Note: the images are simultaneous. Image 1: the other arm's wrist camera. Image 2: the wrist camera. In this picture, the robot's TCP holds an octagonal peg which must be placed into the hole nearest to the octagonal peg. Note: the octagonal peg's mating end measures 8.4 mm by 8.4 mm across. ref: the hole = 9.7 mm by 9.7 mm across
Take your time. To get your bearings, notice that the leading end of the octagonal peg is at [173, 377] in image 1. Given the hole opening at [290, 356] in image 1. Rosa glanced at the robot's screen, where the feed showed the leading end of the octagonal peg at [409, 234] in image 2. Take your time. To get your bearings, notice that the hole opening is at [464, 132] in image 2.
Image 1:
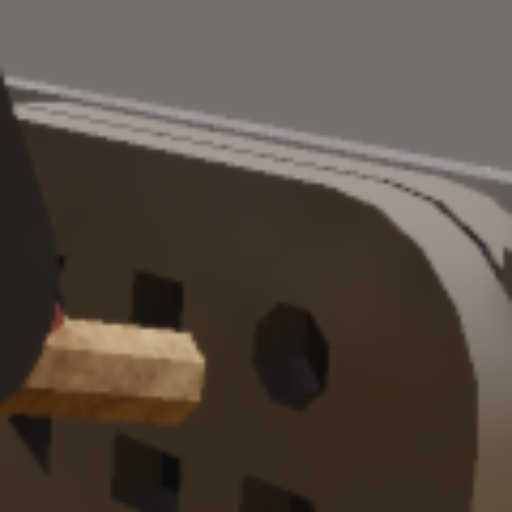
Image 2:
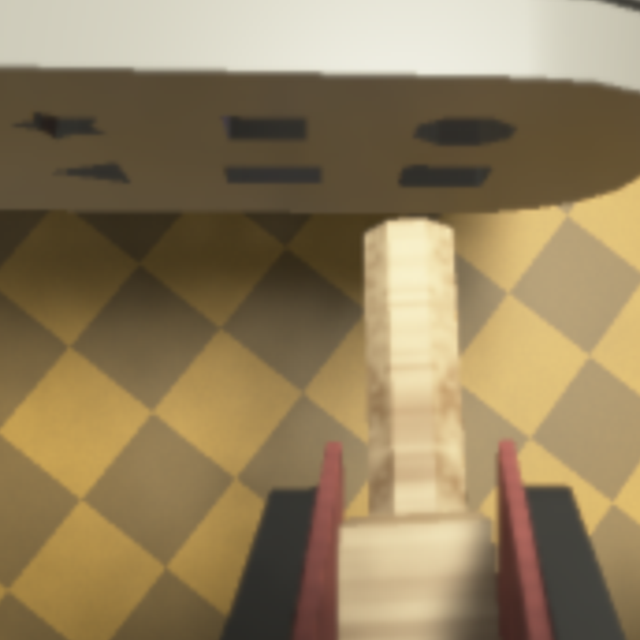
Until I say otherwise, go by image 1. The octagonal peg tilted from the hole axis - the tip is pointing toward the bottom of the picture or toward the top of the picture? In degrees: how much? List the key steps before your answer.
Tip at [173, 377]
10 mm back along its center line: [93, 370]
If it were straight, that would be at [89, 392]
The difference has a component of 21.3 px toward the top of the picture
At about 11.33 px/mm, that's 21.3 / 11.33 = 1.9 mm
Its rear end leans asin(1.9 / 10) = 11° that way, so its tip points toward the bottom of the picture
So: down, 11°
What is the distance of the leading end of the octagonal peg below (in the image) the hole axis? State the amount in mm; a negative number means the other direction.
0.1
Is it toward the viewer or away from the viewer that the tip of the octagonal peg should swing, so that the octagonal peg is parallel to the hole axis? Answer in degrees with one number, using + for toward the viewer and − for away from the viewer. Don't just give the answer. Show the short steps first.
Tip at [173, 377]
10 mm back along its center line: [93, 370]
If it were straight, that would be at [89, 392]
The difference has a component of 5.5 px toward the viewer
At about 6.98 px/mm, that's 5.5 / 6.98 = 0.8 mm
Its rear end leans asin(0.8 / 10) = 5° that way, so its tip points away from the viewer
So: 5
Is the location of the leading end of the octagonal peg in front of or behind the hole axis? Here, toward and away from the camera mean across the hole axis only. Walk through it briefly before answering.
Image 1: tip at [173, 377], hole at [290, 356]
Image 2: tip at [409, 234], hole at [464, 132]
Let g be the gap along the axis, d the offset away from image 1's camera, and s the offset downward in image 1
s ≈ 0.1 mm
In image 1 it looks 10.9 mm out along the axis: 0.71 g + 0.71 d = 10.9
In image 2 it looks -5.5 mm across the axis (right is positive): -0.97 d + 0.22 s = -5.5
Solving: g = 9.7 mm, d = 5.7 mm
So: behind
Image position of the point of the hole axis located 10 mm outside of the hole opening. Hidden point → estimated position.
[212, 370]
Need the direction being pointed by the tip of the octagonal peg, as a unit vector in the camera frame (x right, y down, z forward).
[0.71, 0.08, 0.70]
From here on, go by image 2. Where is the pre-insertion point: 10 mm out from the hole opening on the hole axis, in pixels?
[466, 234]
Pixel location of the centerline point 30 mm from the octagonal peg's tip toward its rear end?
[420, 557]
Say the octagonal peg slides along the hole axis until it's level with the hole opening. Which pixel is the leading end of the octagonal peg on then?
[408, 137]
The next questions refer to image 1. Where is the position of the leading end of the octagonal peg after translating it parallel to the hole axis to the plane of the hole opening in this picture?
[248, 364]
